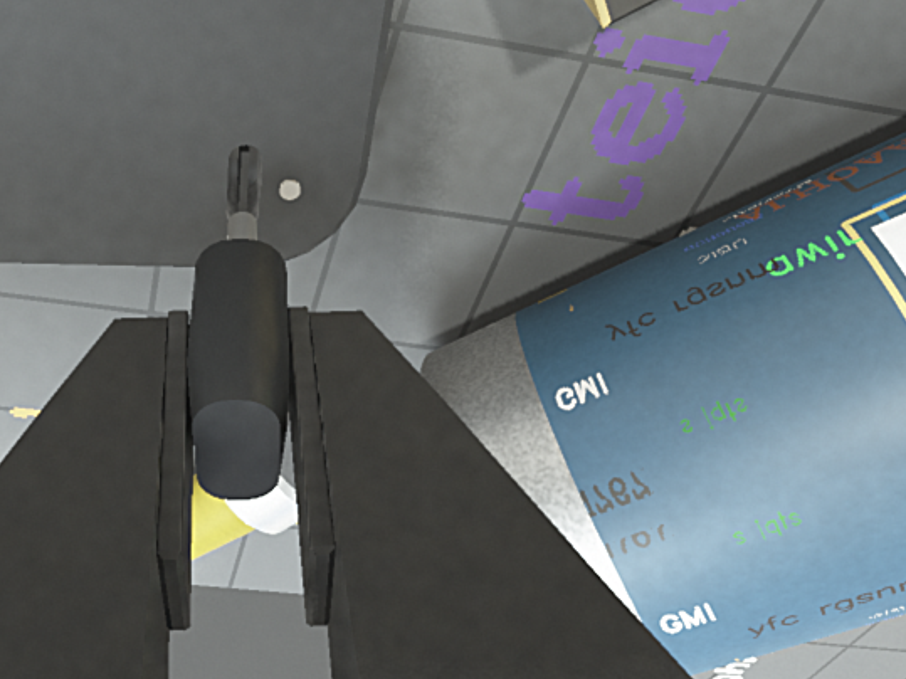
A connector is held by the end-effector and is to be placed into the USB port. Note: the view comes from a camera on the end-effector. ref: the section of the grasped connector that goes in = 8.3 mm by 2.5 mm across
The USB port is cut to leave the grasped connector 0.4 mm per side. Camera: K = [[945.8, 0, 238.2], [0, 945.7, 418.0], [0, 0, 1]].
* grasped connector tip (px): (243, 250)
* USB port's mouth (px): (244, 187)
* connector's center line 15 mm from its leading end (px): (239, 364)
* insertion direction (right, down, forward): [-0.02, -0.72, 0.70]
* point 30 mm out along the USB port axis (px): (254, 408)
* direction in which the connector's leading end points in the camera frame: [0.02, -0.71, 0.70]
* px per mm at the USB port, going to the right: 10.4
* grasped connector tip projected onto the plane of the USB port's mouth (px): (240, 187)
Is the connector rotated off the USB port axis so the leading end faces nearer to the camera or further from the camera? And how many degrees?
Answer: 0°
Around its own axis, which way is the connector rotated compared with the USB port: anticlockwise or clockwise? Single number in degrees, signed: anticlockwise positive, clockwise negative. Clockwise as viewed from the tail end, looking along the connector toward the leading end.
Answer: 4
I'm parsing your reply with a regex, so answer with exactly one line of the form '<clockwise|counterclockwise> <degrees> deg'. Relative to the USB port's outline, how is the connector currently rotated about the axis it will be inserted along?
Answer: counterclockwise 4 deg
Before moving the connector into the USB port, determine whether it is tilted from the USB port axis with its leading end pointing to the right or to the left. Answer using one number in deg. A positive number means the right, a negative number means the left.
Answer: 2
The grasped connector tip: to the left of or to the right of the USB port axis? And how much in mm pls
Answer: 0 mm
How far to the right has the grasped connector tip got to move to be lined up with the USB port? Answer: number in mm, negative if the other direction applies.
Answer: 0
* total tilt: 2°
